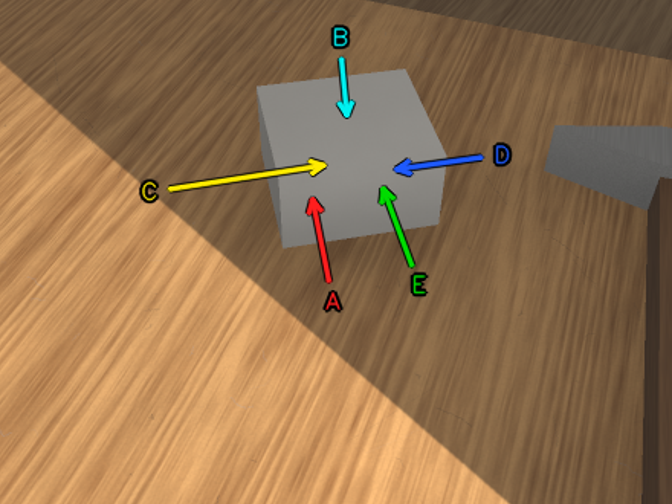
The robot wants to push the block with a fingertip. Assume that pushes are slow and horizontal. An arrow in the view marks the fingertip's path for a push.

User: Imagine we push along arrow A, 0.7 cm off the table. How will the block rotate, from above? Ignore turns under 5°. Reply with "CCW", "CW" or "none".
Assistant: CW
